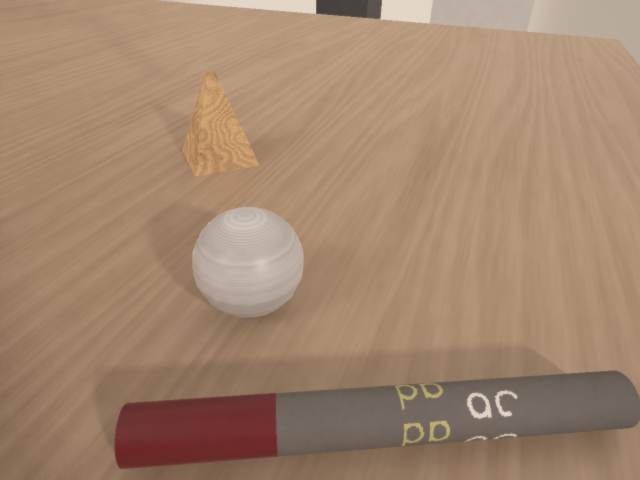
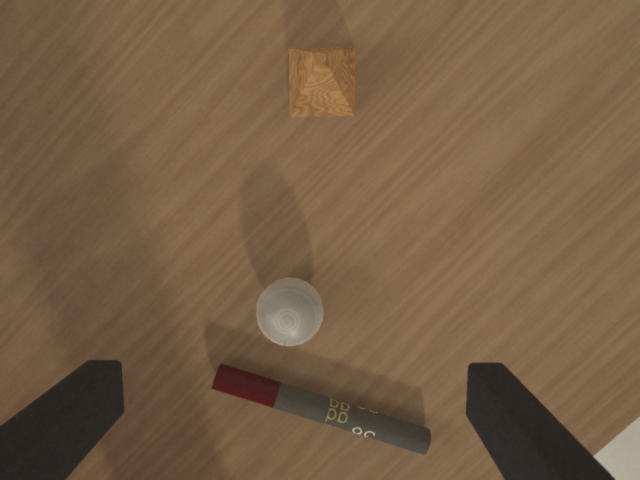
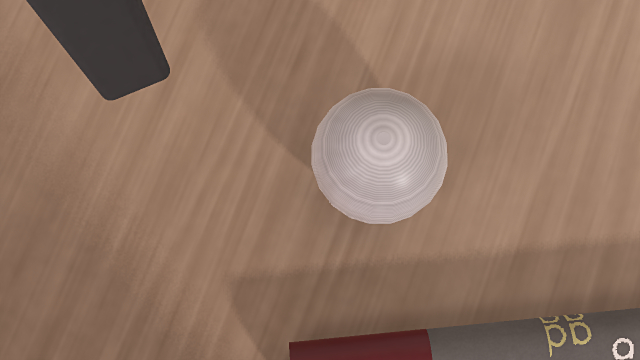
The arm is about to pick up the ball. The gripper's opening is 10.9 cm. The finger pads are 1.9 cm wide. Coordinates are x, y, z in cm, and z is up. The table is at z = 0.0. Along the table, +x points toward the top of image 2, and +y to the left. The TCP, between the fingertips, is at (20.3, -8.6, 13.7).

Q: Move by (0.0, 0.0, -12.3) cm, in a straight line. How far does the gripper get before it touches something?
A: All the way

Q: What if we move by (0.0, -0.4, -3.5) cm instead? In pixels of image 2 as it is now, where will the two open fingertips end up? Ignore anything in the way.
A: (174, 346) and (448, 348)

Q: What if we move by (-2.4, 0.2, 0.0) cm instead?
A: (121, 457) and (456, 461)

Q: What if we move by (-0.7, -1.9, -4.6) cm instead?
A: (219, 352) and (475, 354)

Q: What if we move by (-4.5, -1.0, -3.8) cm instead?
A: (195, 446) and (456, 448)
